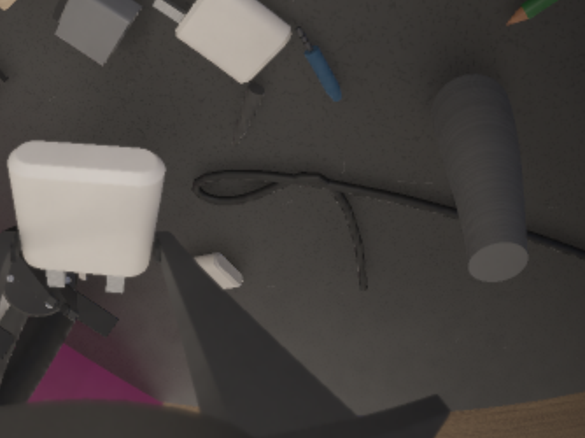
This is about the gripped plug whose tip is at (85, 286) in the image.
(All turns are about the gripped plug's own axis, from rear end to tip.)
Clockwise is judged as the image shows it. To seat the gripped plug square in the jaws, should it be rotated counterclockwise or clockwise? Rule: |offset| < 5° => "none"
counterclockwise

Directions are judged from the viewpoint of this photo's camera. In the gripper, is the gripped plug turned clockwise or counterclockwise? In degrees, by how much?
7° clockwise
